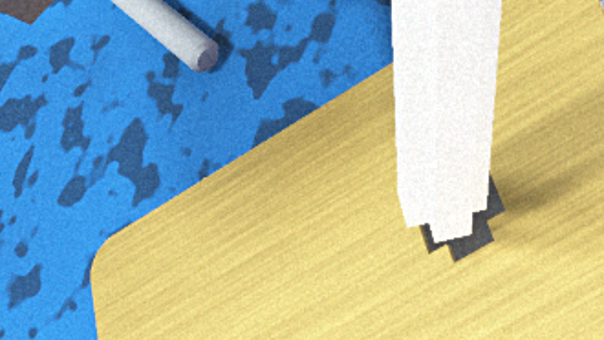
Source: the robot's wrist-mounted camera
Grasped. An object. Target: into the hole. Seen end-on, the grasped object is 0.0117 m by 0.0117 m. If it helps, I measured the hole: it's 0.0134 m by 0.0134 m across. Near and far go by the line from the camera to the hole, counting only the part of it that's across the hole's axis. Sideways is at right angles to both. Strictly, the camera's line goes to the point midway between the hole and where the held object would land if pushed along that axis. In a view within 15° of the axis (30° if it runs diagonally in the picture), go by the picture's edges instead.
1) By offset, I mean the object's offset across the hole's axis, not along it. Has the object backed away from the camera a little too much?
Yes

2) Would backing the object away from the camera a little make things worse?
Yes

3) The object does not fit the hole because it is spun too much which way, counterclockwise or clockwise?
clockwise

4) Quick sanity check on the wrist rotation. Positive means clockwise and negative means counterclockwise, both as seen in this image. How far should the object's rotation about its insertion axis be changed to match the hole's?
-3°

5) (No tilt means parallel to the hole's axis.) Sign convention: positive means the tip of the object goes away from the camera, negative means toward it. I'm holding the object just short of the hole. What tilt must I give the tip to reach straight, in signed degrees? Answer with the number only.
-18

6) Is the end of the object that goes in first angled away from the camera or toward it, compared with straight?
away

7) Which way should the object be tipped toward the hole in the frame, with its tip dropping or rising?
rising
